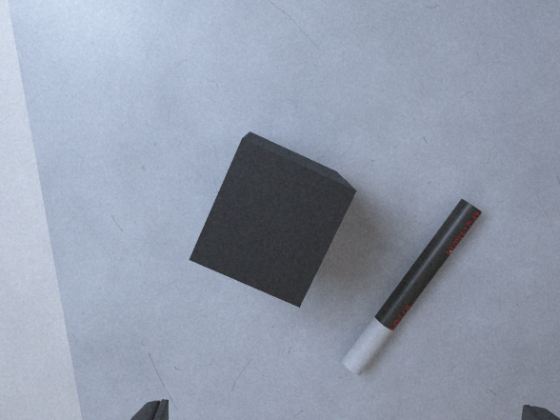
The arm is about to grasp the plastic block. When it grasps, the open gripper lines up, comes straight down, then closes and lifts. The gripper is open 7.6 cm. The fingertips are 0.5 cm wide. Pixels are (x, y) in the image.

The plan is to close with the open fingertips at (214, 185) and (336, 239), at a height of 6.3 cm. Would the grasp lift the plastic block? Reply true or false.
true
